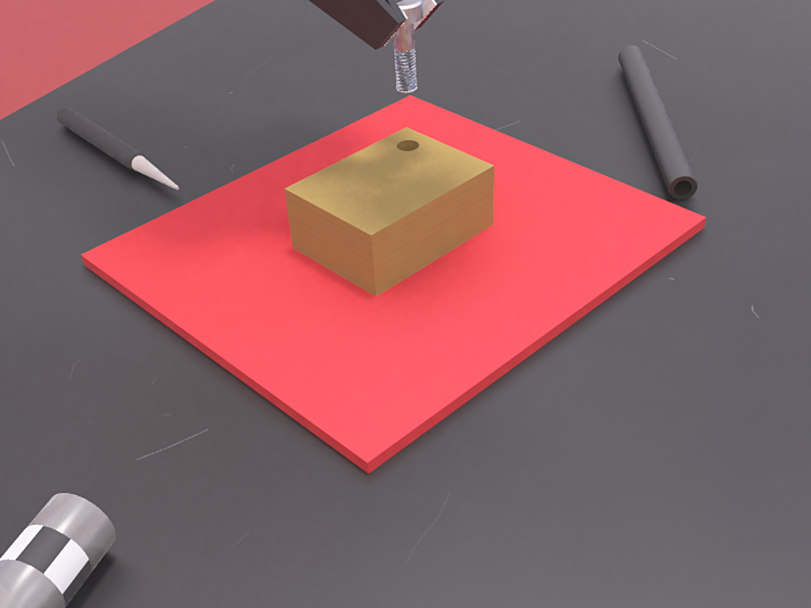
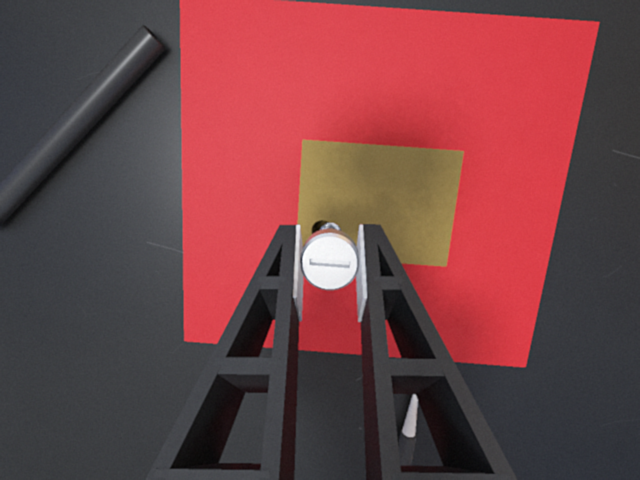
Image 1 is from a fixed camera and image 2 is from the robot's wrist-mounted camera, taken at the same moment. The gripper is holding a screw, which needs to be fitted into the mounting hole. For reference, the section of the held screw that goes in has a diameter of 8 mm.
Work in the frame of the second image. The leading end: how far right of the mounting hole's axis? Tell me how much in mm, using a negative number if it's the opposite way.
3.5

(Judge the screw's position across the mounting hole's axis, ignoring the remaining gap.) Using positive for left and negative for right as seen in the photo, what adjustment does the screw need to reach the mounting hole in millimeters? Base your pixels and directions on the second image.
+3.5 mm

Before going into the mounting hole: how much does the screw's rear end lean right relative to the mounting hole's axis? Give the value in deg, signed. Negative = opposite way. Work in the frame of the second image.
-1

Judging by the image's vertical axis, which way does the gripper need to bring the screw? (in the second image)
Down
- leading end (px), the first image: (406, 89)
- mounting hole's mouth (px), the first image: (407, 145)
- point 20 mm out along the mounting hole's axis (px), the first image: (405, 99)
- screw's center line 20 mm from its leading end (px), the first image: (404, 38)
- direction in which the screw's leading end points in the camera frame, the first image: [0.05, 0.80, 0.59]
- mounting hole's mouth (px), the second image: (322, 230)
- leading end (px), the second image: (330, 233)
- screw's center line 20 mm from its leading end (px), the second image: (330, 248)
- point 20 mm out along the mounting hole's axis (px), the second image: (321, 241)
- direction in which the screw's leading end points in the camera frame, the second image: [0.04, -0.23, 0.97]
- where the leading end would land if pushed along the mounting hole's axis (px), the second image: (330, 221)
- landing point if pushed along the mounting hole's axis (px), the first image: (410, 152)
